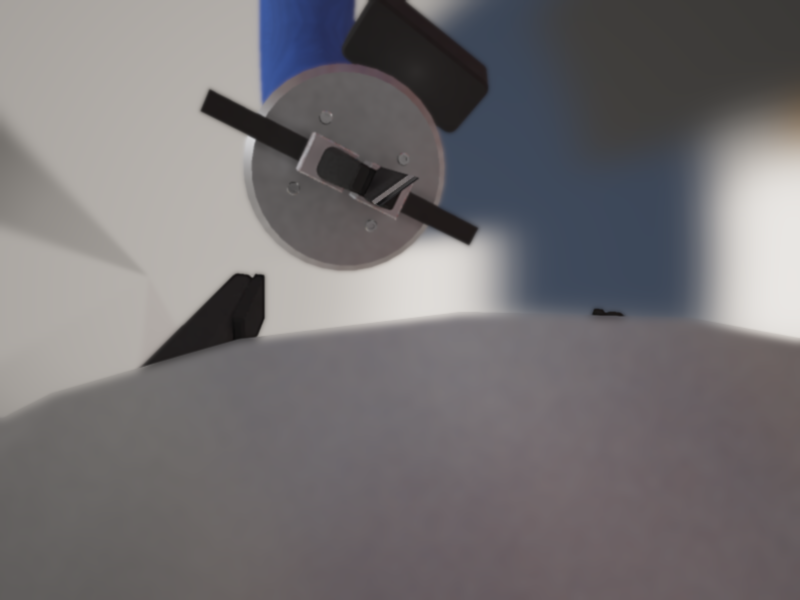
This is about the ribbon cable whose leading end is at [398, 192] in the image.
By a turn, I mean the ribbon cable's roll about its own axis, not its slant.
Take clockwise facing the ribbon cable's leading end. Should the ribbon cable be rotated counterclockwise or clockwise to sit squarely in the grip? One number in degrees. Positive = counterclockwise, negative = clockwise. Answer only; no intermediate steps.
+29.0
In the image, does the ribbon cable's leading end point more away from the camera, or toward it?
toward
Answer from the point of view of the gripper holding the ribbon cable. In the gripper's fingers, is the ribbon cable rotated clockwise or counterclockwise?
counterclockwise
